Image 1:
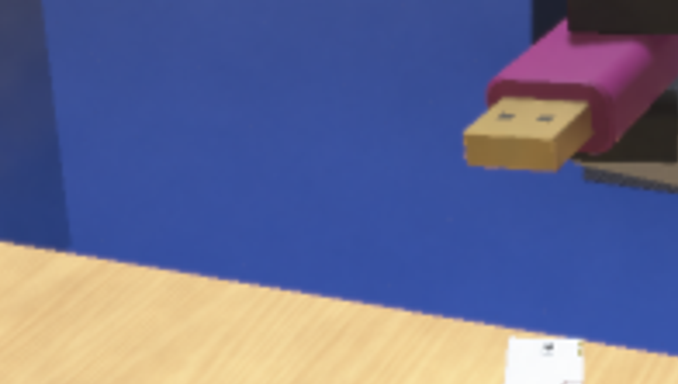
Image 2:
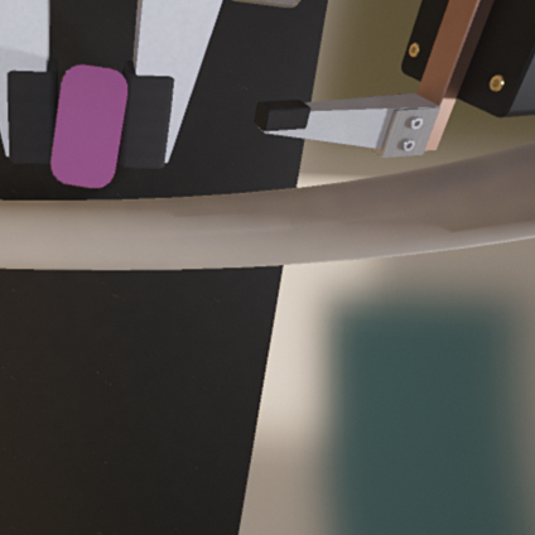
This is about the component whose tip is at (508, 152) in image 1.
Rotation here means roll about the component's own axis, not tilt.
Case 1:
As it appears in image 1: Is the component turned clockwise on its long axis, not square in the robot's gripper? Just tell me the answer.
No
